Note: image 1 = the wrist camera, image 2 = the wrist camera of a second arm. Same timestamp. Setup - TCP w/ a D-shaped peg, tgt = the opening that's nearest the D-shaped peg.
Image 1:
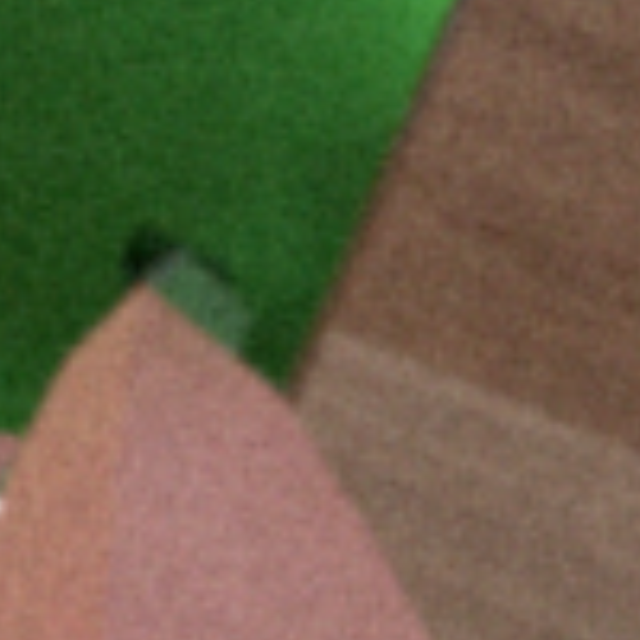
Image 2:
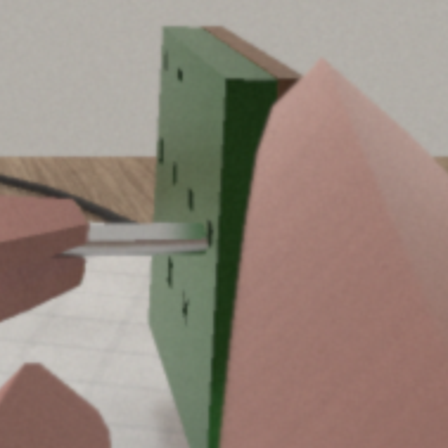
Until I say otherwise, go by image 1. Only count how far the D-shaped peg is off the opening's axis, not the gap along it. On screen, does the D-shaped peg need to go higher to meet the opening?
Yes
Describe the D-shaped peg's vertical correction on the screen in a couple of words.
Move it up
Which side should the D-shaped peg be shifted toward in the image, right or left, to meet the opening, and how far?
Left, 2 mm
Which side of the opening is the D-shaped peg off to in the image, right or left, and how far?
Right, 2 mm
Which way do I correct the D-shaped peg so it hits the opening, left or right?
left
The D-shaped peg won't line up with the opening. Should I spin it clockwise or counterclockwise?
Spin it 21° counterclockwise.
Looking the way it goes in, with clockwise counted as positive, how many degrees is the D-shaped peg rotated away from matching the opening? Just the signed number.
+21
